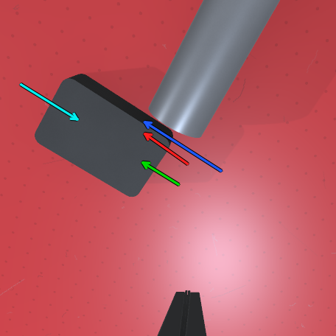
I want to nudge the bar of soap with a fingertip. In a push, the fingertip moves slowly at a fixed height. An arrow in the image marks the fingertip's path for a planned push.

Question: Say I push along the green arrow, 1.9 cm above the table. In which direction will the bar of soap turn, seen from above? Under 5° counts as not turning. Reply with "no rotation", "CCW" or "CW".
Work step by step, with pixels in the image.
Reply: The push goes from (178, 184) to (142, 162).
In the image, it goes mostly left.
The center of mass is at (106, 136). Projected to the push's height, it's at (103, 139).
The push's line passes through the center of mass.
Pushing left, through the center of mass, slides it with almost no turn.
Answer: no rotation
